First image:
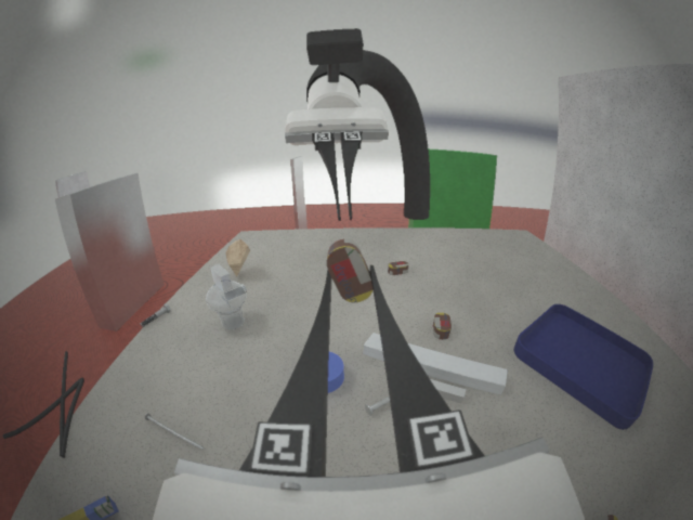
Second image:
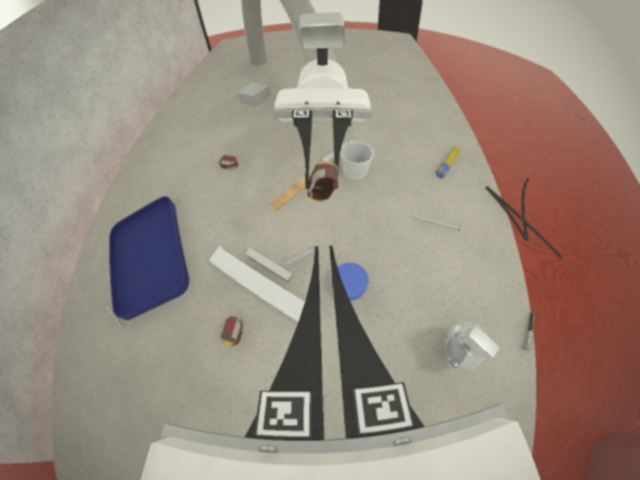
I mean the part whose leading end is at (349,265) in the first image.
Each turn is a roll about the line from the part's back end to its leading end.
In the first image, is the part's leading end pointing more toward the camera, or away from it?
away

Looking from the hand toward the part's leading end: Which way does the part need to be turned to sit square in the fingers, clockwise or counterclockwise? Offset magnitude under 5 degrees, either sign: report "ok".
clockwise

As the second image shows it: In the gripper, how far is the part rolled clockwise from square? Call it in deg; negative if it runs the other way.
19.0

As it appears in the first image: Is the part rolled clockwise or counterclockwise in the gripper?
counterclockwise

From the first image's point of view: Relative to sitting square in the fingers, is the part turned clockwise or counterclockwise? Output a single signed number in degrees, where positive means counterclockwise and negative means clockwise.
19.0
